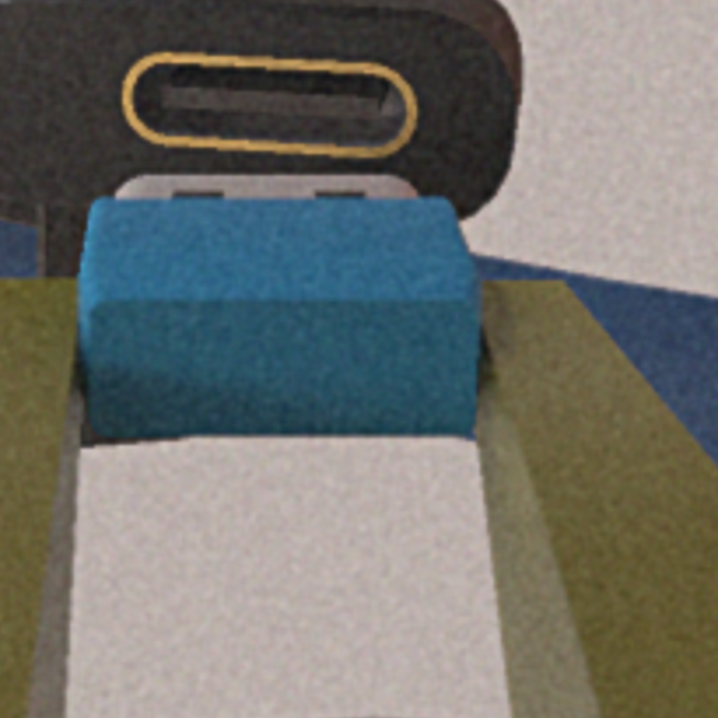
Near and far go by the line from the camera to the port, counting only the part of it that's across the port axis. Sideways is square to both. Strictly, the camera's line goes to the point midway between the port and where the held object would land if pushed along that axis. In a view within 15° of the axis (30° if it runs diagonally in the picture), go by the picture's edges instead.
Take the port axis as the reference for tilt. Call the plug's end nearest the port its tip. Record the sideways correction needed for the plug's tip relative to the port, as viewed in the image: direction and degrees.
Right, 9.5°
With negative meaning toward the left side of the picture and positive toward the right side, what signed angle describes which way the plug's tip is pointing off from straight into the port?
-9.5°
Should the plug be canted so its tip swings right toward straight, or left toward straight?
Right
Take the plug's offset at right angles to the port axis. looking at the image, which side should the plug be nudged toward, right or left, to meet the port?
left
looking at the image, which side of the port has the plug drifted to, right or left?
right
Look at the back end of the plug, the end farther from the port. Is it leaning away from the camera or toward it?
Toward it
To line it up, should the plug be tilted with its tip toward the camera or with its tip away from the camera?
Tilt it 5.2° with its tip toward the camera.
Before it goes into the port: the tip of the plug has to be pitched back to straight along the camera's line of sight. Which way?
Toward the lens
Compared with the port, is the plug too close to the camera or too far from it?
Too far
